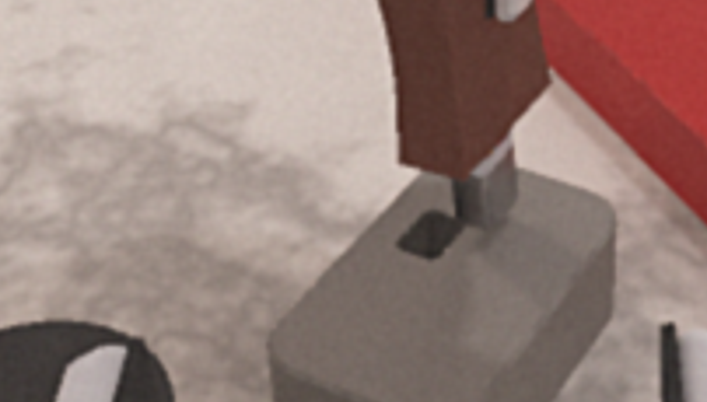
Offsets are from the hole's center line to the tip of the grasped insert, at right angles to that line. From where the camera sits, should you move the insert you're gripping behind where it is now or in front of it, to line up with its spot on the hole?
In front
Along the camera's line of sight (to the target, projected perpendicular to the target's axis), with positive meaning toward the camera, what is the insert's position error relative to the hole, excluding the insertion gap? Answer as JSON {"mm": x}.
{"mm": -1.8}
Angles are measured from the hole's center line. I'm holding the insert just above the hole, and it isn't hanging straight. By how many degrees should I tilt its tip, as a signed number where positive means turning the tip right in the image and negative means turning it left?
-5°
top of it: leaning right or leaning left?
left
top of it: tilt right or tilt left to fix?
right
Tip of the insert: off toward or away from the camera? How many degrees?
Toward, 2°
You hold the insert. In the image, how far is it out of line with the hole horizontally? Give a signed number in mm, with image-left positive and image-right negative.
-9.4 mm
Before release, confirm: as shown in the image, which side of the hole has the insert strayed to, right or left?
Right
